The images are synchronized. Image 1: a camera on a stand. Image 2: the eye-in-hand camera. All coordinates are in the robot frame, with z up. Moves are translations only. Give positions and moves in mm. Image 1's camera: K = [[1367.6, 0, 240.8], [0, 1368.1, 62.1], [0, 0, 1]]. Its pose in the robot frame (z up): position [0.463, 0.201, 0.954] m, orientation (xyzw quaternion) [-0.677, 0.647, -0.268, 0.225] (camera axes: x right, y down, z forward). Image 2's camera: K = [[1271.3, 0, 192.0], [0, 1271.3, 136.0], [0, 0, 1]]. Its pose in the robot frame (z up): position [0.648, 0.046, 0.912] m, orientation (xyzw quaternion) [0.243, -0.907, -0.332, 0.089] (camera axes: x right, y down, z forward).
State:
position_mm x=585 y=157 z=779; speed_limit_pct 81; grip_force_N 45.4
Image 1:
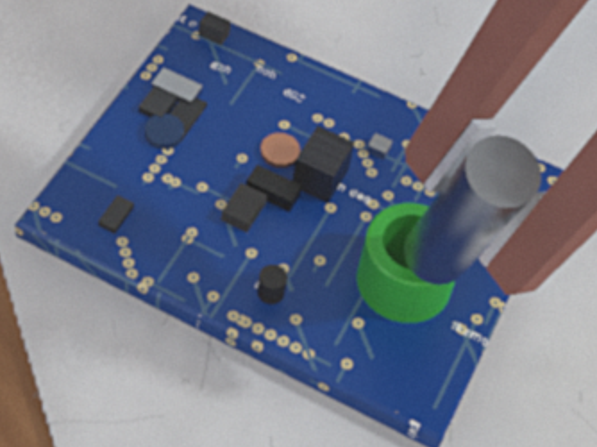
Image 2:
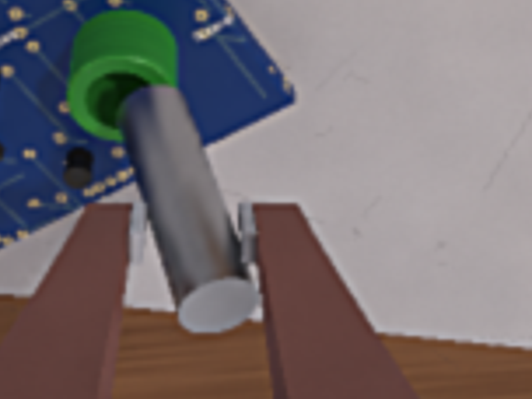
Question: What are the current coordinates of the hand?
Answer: x=585 y=157 z=779

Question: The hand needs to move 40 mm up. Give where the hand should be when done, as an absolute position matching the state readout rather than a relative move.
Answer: x=585 y=157 z=819
